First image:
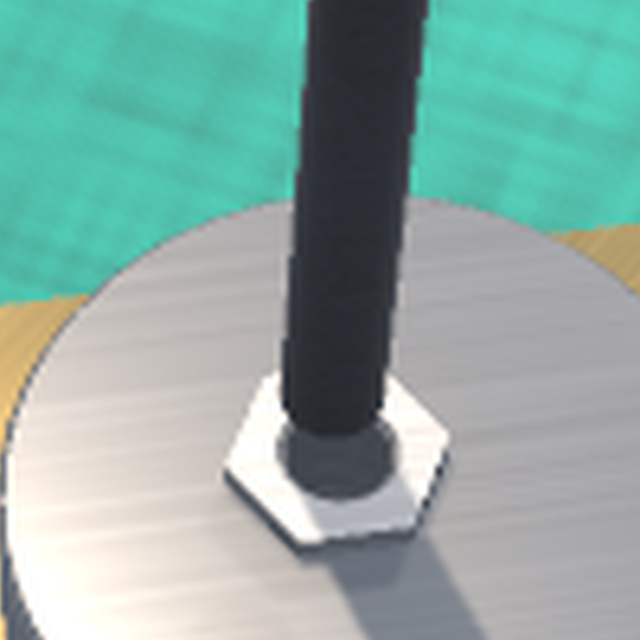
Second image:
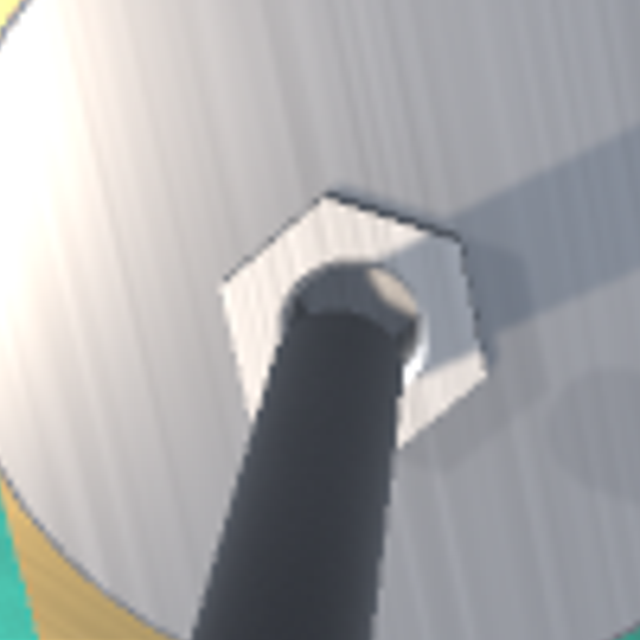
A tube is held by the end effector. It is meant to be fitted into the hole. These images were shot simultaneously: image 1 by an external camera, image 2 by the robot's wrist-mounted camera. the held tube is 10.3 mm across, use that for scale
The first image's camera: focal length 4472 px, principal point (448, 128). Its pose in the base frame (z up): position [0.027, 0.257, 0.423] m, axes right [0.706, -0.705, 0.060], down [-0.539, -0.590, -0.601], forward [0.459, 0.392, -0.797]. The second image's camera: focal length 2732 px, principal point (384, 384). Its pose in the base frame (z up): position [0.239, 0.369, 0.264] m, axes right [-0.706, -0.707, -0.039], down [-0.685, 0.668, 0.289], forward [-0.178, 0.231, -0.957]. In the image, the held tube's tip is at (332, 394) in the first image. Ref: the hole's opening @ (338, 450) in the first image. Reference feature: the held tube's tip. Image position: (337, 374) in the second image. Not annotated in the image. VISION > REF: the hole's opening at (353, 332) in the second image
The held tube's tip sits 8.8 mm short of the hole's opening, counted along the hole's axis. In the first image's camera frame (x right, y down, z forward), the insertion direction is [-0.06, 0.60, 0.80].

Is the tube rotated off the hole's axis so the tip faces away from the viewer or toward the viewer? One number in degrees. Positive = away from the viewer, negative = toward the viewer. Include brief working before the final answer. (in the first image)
If it were straight, the tube would be seen about 34° from end-on
It's seen about 34° from end-on
Its back end leans 34 - 34 = 0°
Final answer: 0

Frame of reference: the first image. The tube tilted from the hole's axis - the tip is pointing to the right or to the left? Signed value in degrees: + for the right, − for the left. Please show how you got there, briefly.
Tip at (332, 394)
50 mm back along its center line: (361, 80)
If it were straight, that would be at (354, 79)
The difference has a component of 6.9 px to the right
At about 11.36 px/mm, that's 6.9 / 11.36 = 0.6 mm
Its back end leans asin(0.6 / 50) = 1° that way, so its tip points to the left
Final answer: -1

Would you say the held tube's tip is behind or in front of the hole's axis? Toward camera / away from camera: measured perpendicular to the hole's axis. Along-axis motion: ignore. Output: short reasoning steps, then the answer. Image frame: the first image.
The first image: tip at (332, 394), hole at (338, 450)
The second image: tip at (337, 374), hole at (353, 332)
Let g be the gap along the axis, d the offset away from the first image's camera, and s the offset to the right in the first image
s ≈ -1.0 mm
In the first image it looks 5.4 mm out along the axis: 0.54 g + 0.84 d = 5.4
In the second image it looks -0.6 mm across the axis (right is positive): -0.99 d - 0.13 s = -0.6
Solving: g = 8.9 mm, d = 0.7 mm
Final answer: behind
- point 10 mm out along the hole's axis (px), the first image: (342, 394)
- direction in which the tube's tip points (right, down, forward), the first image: [-0.07, 0.60, 0.80]
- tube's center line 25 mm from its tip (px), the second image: (317, 473)
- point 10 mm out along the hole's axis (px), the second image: (347, 367)
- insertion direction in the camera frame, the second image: [0.04, -0.29, 0.96]
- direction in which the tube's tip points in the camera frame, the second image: [0.04, -0.28, 0.96]
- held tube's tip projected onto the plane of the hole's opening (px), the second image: (343, 343)
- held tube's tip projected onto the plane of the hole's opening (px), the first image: (329, 443)
